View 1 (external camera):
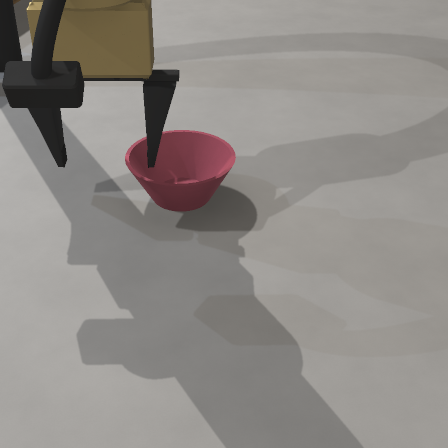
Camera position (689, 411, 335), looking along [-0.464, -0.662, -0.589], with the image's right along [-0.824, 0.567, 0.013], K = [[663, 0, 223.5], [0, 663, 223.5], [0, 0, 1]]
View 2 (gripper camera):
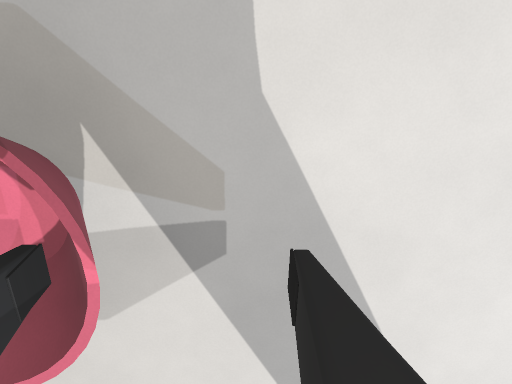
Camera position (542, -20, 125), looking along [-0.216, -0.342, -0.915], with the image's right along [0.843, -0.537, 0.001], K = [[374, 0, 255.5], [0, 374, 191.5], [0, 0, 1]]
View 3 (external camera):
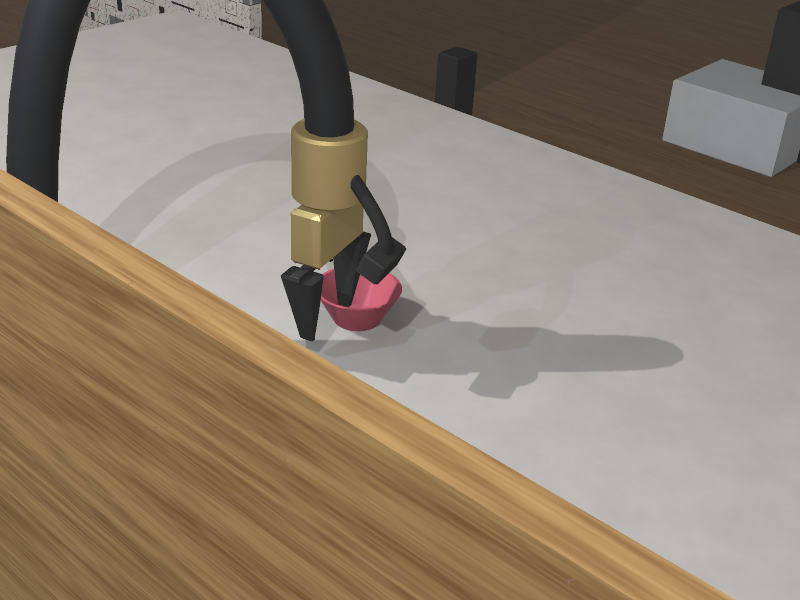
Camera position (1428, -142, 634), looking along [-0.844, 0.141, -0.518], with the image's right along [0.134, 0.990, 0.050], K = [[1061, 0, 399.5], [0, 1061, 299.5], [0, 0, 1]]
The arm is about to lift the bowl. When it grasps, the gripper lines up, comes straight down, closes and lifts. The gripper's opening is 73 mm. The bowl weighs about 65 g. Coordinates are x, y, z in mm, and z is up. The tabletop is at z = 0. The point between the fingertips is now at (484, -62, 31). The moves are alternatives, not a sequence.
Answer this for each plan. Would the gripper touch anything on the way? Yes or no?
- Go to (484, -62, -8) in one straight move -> Yes
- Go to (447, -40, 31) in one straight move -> No
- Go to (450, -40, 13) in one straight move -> No
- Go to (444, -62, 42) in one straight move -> No
